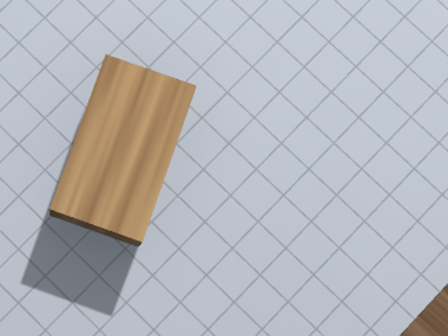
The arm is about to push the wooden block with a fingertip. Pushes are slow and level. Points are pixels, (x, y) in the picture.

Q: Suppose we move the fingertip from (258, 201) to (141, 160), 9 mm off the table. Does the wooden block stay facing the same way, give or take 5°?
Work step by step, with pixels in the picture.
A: In the picture, it goes mostly left.
The center of mass is at (122, 151).
The push's line passes through the center of mass.
Pushing left, through the center of mass, slides it with almost no turn.
Answer: Yes
